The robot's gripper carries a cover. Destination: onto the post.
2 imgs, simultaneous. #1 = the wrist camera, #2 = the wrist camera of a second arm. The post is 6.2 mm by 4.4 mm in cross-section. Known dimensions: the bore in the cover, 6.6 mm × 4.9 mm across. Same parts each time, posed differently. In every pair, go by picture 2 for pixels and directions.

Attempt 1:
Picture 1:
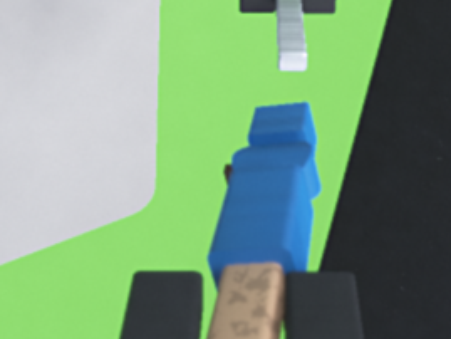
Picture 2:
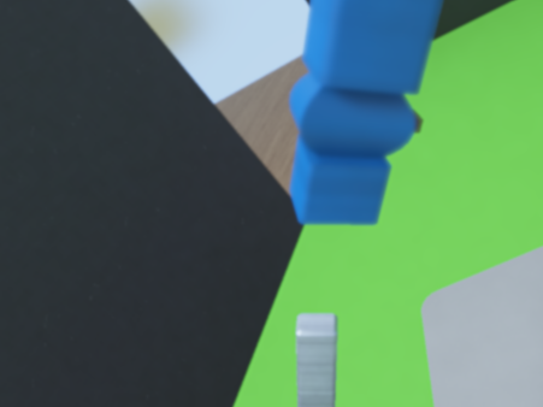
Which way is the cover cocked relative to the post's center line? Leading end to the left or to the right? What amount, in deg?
Left, 9°

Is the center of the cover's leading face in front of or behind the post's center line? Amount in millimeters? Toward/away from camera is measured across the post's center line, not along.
In front, 0.1 mm

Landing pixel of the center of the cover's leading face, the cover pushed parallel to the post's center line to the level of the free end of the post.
(329, 322)

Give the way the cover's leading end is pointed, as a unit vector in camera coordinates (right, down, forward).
[-0.18, 0.89, 0.42]

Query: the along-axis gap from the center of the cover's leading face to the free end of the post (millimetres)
20.2 mm

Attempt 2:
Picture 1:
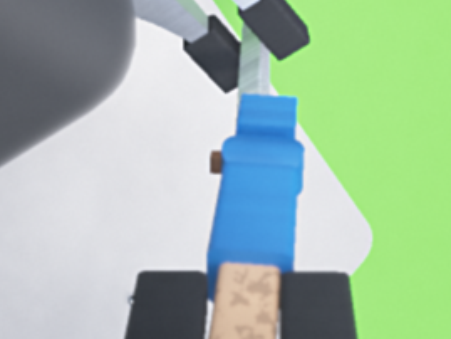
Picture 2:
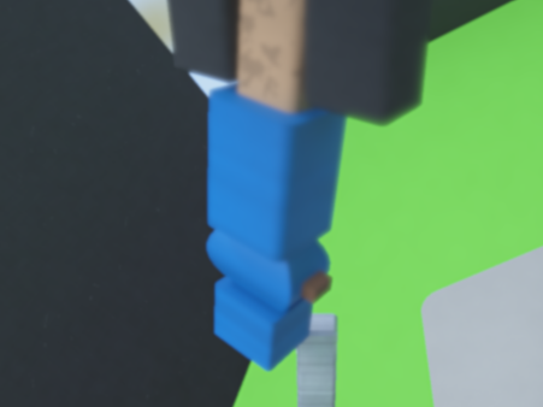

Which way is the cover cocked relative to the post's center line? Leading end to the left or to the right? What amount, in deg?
Left, 6°

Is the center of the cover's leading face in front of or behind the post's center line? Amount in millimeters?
In front, 4.4 mm

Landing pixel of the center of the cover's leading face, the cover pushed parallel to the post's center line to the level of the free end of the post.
(263, 348)

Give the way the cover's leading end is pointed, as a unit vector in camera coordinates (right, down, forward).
[-0.13, 0.89, 0.43]

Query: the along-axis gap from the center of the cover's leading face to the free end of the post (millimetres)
2.6 mm

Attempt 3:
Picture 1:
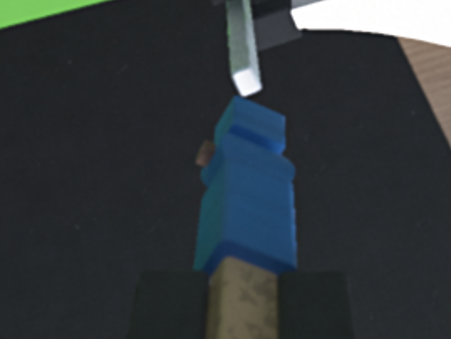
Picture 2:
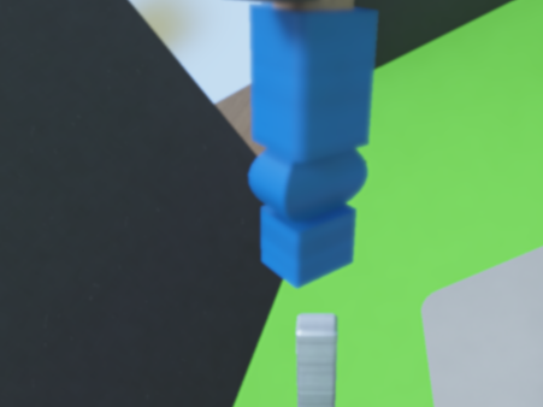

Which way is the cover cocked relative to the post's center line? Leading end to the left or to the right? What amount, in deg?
Left, 1°

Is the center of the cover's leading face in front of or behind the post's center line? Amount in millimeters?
Behind, 0.6 mm

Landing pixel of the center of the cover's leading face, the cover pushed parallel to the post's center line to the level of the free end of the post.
(308, 319)

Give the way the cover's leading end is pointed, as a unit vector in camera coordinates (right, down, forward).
[-0.05, 0.93, 0.36]

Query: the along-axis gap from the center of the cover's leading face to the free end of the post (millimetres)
10.7 mm

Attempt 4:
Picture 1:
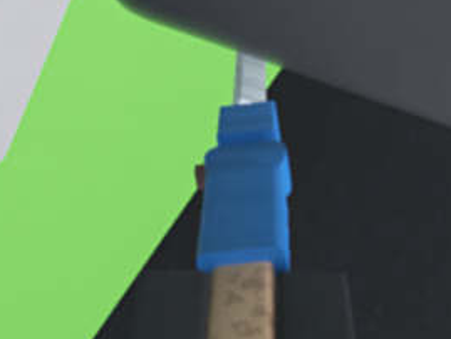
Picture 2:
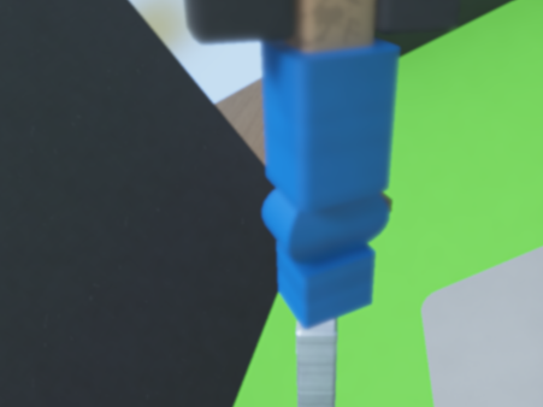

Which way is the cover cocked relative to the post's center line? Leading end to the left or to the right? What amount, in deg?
0°

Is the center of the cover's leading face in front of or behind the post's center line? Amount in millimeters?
In front, 3.9 mm

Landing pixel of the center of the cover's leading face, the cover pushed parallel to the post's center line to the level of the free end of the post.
(324, 342)

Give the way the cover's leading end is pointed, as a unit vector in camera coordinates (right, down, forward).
[-0.03, 0.90, 0.44]

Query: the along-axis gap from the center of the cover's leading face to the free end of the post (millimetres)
8.1 mm

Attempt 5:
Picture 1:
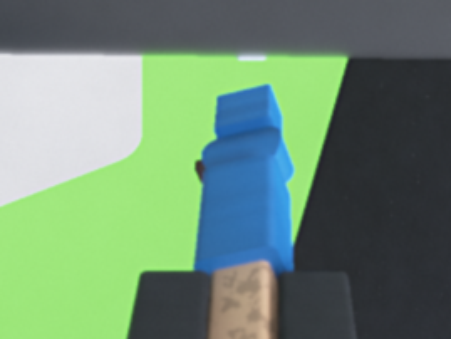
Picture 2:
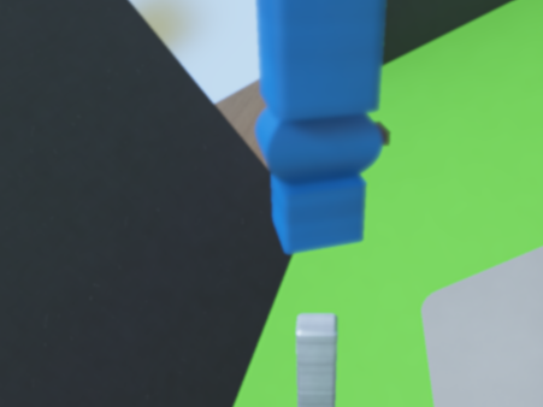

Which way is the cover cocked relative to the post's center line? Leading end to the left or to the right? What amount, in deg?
0°

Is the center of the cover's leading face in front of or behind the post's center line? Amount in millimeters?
In front, 1.2 mm

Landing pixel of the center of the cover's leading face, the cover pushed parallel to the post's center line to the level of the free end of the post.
(316, 327)

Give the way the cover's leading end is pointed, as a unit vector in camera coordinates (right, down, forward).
[-0.03, 0.90, 0.44]

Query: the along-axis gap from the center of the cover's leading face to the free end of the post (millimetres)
17.3 mm

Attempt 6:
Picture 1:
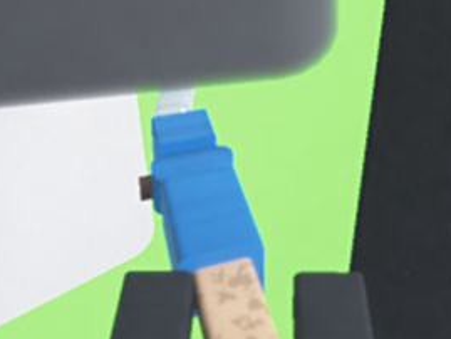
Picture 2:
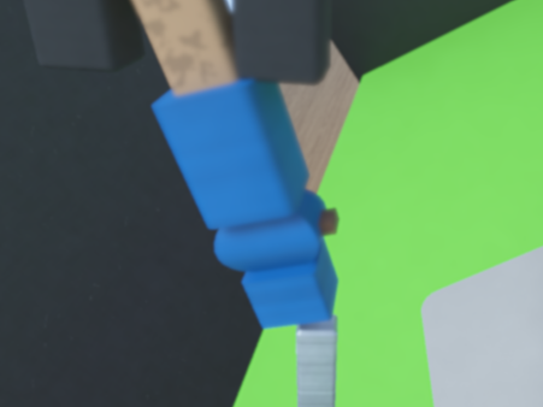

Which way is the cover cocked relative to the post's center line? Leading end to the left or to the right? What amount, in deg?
Right, 17°

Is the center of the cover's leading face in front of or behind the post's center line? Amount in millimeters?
In front, 0.5 mm

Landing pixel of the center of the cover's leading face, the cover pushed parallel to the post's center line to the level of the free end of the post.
(302, 324)

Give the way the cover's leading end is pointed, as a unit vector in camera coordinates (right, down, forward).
[0.26, 0.87, 0.42]

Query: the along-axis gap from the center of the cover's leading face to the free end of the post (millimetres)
4.0 mm
